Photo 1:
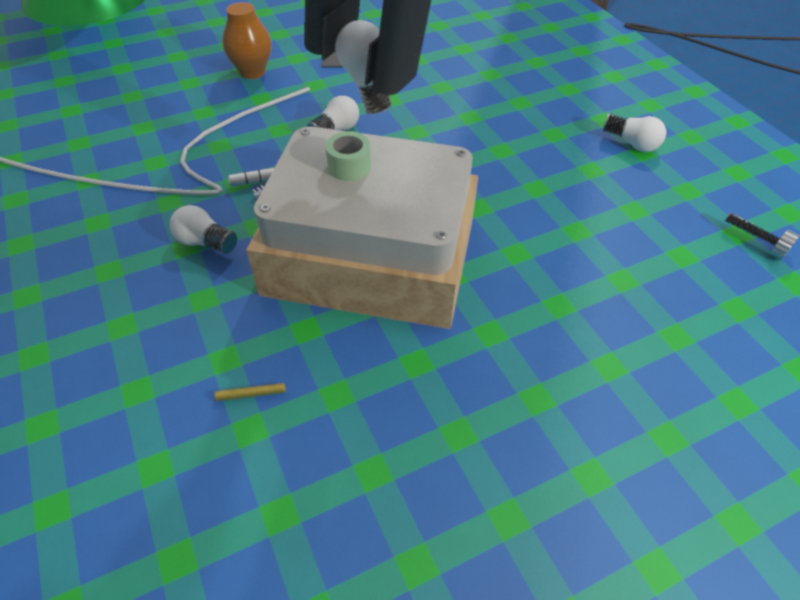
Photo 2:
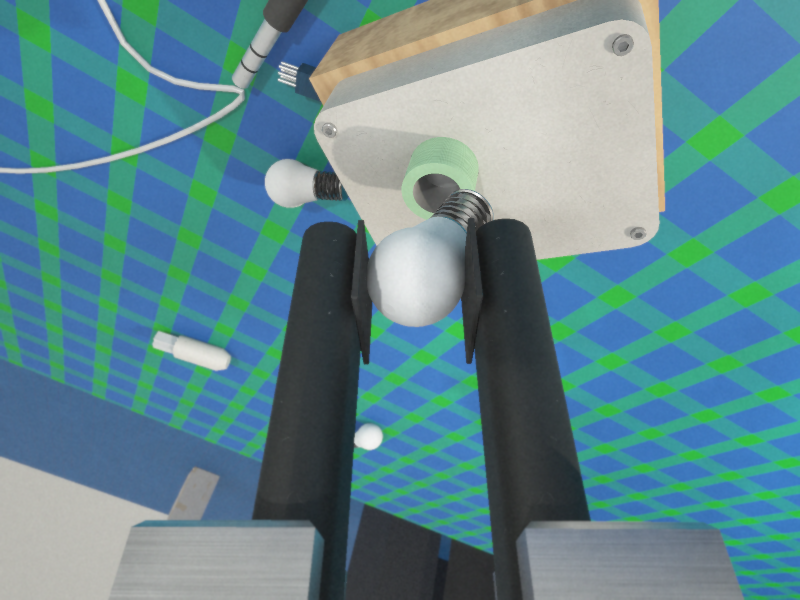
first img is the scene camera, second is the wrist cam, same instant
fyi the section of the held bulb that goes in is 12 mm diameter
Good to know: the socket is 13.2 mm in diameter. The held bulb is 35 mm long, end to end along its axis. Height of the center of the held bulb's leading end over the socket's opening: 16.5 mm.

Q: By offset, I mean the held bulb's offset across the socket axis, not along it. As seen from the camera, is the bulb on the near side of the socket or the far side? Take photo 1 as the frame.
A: far
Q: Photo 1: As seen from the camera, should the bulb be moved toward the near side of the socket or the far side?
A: near
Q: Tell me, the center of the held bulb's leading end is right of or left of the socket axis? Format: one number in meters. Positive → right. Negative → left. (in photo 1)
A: +0.0138
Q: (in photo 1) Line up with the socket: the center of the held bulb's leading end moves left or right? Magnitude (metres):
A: Left, 0.0138 m
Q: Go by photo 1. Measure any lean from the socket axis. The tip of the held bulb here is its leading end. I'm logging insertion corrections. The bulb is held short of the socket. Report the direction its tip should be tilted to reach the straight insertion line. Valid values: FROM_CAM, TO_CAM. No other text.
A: FROM_CAM
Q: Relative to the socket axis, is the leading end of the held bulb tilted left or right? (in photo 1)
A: Right
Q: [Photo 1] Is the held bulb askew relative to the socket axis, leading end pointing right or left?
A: Right
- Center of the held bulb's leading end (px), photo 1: (378, 108)
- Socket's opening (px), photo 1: (347, 144)
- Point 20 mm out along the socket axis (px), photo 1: (344, 104)
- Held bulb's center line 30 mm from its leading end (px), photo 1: (357, 34)
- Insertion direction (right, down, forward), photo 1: [-0.01, 0.63, 0.78]
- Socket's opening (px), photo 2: (437, 194)
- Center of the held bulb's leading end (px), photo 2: (470, 210)
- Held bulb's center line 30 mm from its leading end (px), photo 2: (401, 293)
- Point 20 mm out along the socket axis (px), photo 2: (423, 245)
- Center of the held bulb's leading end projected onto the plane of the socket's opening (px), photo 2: (478, 168)
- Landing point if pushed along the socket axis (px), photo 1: (379, 141)
